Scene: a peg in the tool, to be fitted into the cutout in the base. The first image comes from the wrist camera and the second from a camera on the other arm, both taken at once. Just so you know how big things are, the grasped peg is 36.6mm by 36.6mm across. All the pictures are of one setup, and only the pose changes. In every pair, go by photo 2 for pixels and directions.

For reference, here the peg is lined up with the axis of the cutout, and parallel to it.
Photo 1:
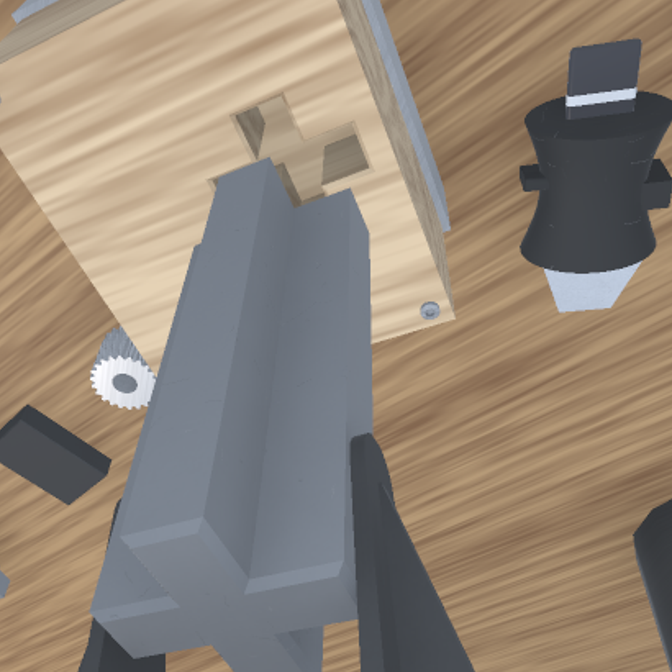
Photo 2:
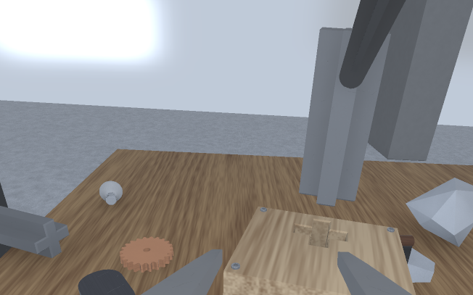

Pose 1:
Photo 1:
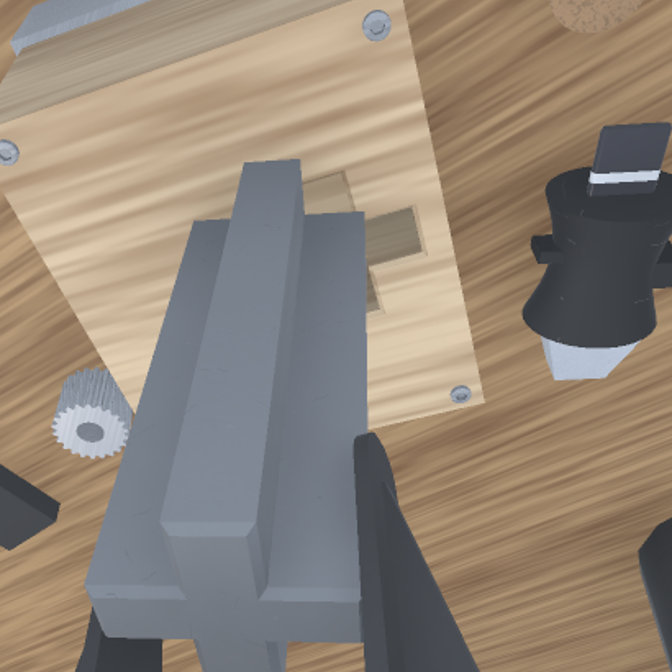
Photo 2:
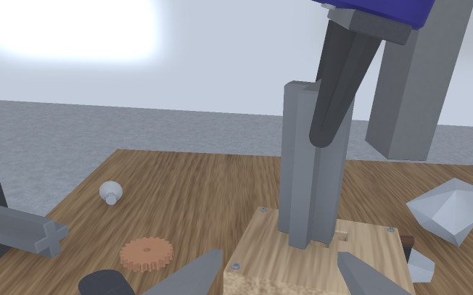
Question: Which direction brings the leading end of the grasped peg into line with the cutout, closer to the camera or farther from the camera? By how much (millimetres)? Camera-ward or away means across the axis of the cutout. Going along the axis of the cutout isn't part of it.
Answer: 10.1 mm farther
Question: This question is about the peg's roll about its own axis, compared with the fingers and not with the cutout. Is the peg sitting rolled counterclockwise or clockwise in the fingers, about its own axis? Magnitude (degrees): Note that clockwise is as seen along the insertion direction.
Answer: 18.6° clockwise
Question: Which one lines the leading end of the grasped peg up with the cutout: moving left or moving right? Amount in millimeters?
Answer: 9.8 mm right
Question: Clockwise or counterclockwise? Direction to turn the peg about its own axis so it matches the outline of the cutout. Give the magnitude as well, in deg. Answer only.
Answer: 12.1° counterclockwise
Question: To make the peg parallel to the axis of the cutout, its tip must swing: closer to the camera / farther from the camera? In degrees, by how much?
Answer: 4.7° closer
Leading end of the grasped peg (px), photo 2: [305, 234]
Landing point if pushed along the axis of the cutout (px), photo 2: [305, 236]

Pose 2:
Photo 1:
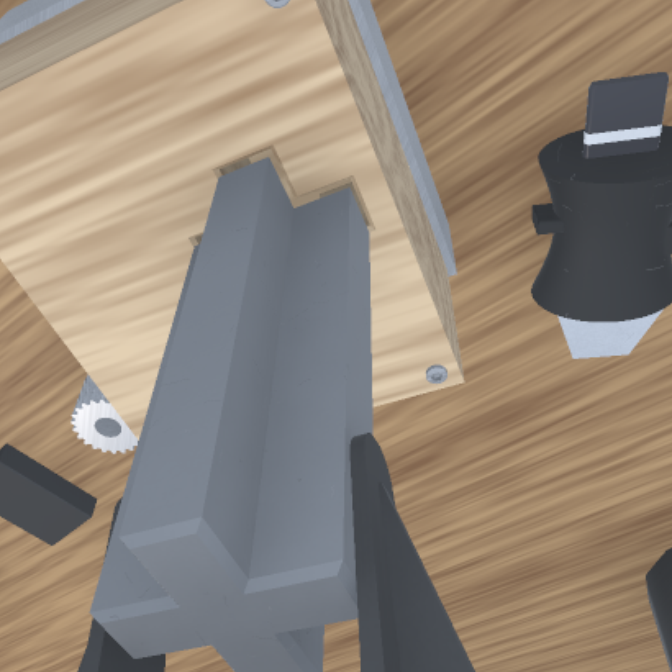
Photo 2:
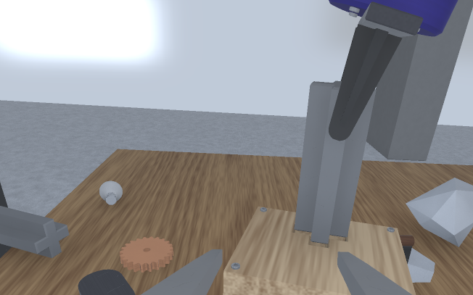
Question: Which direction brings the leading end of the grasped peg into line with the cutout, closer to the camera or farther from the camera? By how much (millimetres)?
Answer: 0.1 mm closer
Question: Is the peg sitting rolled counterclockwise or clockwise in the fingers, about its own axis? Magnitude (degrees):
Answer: 0.4° counterclockwise
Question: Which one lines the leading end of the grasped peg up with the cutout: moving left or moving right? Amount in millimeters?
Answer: 0.0 mm
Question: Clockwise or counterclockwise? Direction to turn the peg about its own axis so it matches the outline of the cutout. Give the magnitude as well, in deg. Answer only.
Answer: 0.4° clockwise
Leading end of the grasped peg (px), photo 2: [320, 230]
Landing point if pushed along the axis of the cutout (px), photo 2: [320, 232]

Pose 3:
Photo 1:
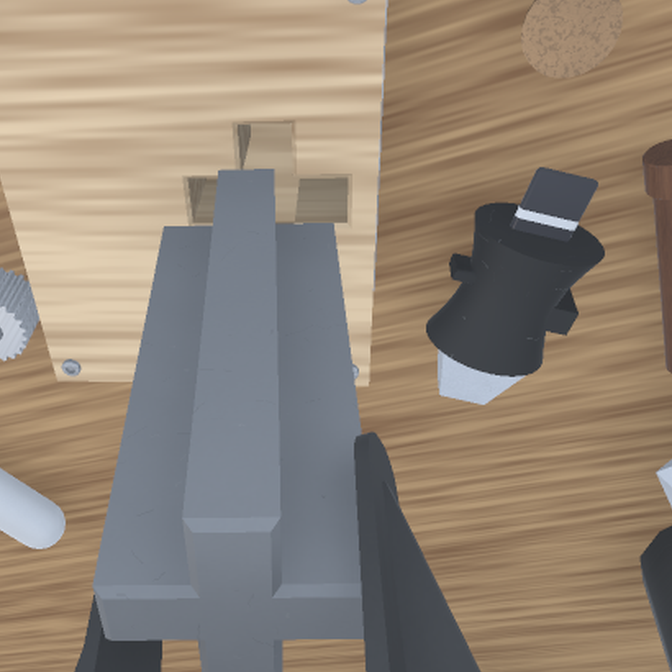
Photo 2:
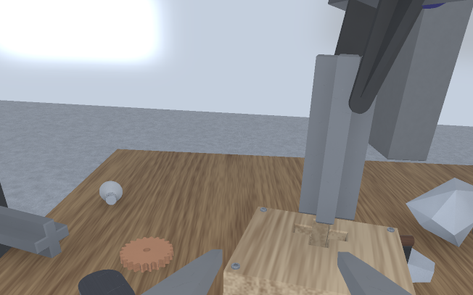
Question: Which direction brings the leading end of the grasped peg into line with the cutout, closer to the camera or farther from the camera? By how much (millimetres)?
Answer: 2.8 mm farther
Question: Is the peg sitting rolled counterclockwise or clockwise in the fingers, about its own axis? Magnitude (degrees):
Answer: 23.4° clockwise
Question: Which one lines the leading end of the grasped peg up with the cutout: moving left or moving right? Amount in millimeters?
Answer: 1.9 mm left
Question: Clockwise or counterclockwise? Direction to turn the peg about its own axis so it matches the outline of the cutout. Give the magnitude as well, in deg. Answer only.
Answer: 1.6° counterclockwise
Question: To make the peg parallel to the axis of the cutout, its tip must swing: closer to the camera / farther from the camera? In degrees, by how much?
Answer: 4.9° farther
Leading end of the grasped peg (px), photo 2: [326, 214]
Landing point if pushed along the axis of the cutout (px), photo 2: [322, 234]
